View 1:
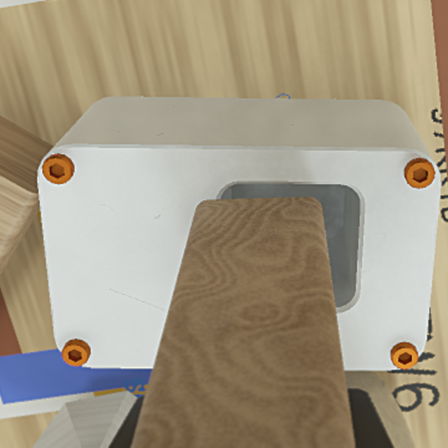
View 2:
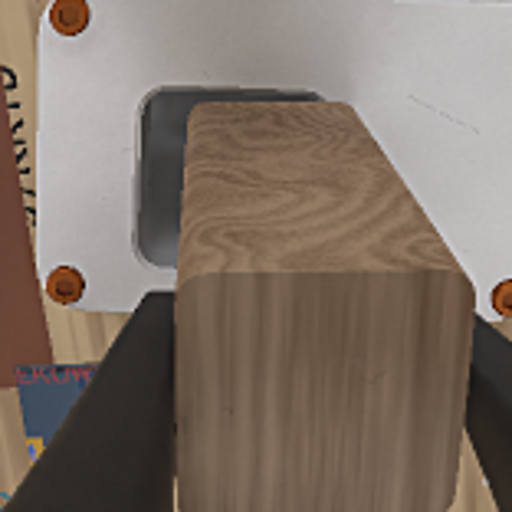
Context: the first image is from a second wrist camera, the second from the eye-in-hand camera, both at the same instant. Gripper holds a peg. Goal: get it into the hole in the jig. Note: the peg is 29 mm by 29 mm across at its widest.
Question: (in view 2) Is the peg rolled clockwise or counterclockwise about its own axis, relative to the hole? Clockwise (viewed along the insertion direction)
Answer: Counterclockwise
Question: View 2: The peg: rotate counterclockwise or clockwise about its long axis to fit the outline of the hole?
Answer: Clockwise
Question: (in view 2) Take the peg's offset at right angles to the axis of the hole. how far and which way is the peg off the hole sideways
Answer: 6.7 mm right
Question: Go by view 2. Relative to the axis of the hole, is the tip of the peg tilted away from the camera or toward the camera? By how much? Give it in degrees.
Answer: 0 deg
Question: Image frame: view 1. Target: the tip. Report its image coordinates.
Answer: x=260, y=255
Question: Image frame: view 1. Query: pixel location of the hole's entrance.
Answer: x=289, y=249
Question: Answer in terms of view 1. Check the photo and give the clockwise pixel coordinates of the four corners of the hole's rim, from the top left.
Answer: x=219, y=184, x=362, y=186, x=355, y=310, x=221, y=308
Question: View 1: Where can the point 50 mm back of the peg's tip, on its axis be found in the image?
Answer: x=253, y=397
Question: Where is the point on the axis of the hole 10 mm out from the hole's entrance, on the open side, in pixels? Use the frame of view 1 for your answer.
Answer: x=290, y=270
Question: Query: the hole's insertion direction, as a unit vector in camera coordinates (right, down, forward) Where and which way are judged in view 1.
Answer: [-0.01, -0.33, 0.94]
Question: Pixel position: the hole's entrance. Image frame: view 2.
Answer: x=232, y=185
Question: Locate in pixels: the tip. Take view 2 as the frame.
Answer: x=272, y=184
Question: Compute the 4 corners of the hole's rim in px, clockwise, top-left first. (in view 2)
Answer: x=142, y=89, x=332, y=97, x=318, y=275, x=136, y=268
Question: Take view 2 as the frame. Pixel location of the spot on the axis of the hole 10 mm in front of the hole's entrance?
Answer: x=234, y=201
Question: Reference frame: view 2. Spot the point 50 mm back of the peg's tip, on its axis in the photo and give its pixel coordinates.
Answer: x=297, y=292
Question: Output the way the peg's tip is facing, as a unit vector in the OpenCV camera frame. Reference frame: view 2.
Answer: [0.00, -0.16, 0.99]
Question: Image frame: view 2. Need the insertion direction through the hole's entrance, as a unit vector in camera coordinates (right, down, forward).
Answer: [0.00, -0.16, 0.99]
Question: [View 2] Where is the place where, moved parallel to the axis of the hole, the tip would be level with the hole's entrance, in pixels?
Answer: x=271, y=182
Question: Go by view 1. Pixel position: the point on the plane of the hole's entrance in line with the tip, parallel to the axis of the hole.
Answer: x=260, y=252
